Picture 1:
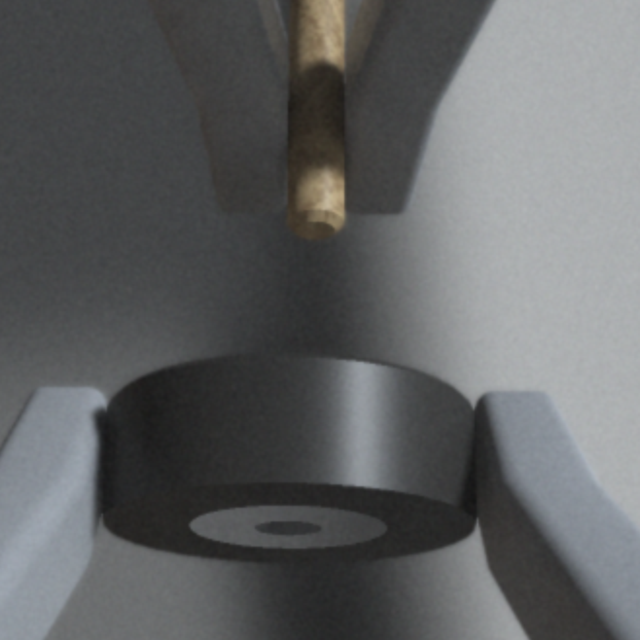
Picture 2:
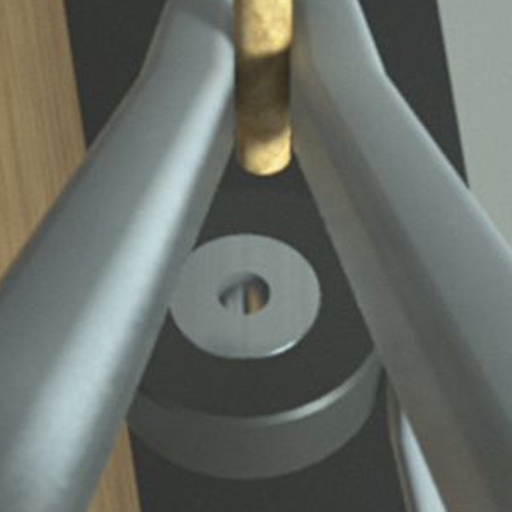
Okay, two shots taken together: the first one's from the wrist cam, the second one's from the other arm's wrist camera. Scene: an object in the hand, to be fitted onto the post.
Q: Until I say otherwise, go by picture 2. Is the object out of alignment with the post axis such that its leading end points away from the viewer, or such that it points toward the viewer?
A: toward
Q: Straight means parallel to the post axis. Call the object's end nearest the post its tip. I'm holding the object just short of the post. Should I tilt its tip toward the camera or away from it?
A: Away from the camera.
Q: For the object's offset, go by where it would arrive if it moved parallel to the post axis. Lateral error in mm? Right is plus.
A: -3 mm
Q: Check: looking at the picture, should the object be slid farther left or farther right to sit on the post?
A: Farther right
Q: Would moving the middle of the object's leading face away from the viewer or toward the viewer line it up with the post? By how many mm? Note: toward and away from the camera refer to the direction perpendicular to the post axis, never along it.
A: away, 2 mm
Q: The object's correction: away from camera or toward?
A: Away from the camera.
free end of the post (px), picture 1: (315, 230)
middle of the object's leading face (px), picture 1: (289, 411)
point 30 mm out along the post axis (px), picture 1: (313, 469)
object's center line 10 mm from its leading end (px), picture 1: (288, 496)
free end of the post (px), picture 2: (262, 160)
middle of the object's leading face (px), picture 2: (244, 293)
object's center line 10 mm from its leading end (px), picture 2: (245, 335)
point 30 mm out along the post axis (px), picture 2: (264, 308)
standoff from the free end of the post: 24 mm
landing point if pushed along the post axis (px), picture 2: (241, 173)
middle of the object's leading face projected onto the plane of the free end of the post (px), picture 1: (291, 221)
